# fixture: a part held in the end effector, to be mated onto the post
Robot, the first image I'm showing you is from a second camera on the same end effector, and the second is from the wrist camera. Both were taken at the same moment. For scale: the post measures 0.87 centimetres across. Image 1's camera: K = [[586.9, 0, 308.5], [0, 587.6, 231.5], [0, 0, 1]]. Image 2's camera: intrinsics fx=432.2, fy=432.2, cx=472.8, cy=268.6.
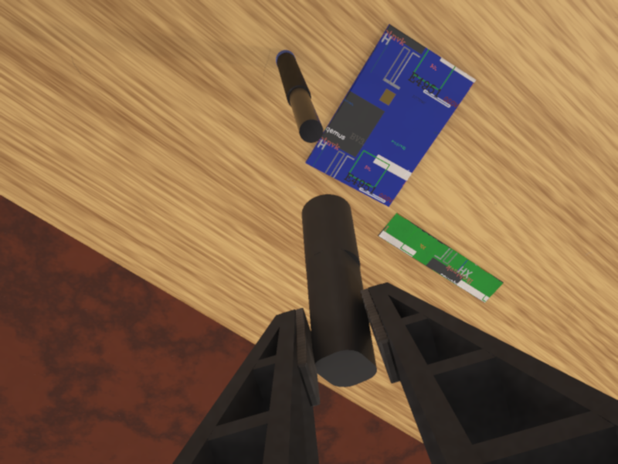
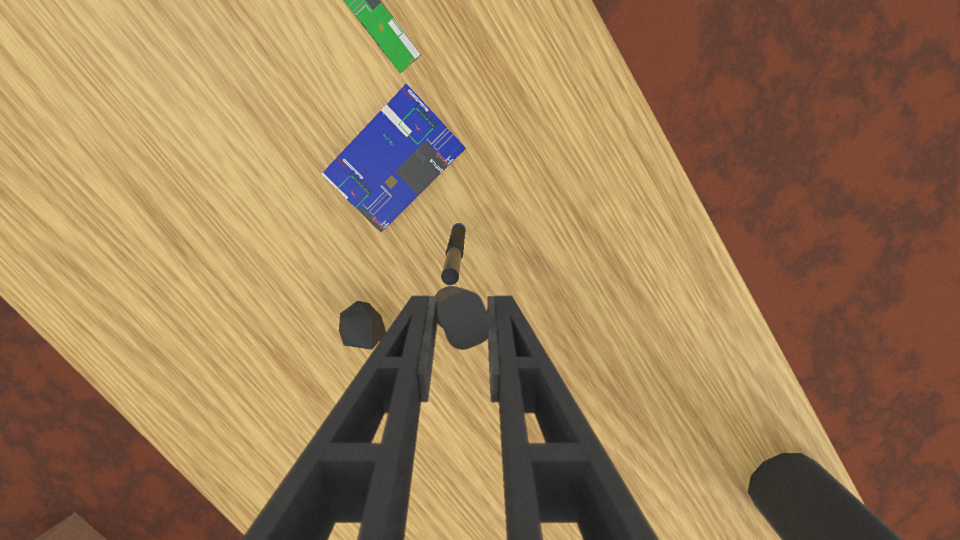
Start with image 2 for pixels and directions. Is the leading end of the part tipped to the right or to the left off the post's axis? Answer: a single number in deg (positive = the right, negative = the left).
-4

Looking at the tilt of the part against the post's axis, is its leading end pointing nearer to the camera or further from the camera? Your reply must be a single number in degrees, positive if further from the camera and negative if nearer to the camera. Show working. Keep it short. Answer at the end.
Leading end at (451, 305)
50 mm back along its center line: (464, 320)
If it were straight, that would be at (441, 374)
The difference has a component of 53.6 px nearer to the camera
At about 3.76 px/mm, that's 53.6 / 3.76 = 14.3 mm
Its tail end leans asin(14.3 / 50) = 17° that way, so its leading end points further from the camera
So: +17

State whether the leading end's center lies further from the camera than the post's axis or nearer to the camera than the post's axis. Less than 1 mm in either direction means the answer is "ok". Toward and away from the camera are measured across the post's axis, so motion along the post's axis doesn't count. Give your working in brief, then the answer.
Image 2: leading end at (451, 305), post at (450, 276)
Image 1: leading end at (326, 212), post at (311, 131)
Let g be the gap along the axis, d the offset away from image 2's camera, and s the offset to the right in image 2
s ≈ 2.4 mm
In image 2 it looks 10.0 mm out along the axis: 0.28 g + 0.96 d - 0.02 s = 10.0
In image 1 it looks 22.3 mm out along the axis: 0.31 g - 0.92 d - 0.22 s = 22.3
Solving: g = 56.1 mm, d = -5.9 mm
So: Nearer

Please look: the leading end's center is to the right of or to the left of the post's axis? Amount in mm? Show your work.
Leading end at (451, 305), post at (450, 276)
Gap along the axis ≈ 55.5 mm
Pushed straight on, it lands at (456, 266)
Its miss has a component of 5.0 px to the right
Scale that way ≈ 2.07 px/mm
Offset = 5.0 / 2.07 = 2.4 mm
So: 2.4 mm right
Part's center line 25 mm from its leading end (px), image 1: (334, 280)
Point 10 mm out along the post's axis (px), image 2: (448, 282)
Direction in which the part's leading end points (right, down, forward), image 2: [-0.12, 0.01, 0.99]
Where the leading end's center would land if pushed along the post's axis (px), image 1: (306, 147)

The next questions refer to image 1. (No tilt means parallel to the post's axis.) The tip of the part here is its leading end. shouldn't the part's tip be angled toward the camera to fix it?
no

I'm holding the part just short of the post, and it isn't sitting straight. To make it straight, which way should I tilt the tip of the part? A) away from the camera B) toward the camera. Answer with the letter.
A
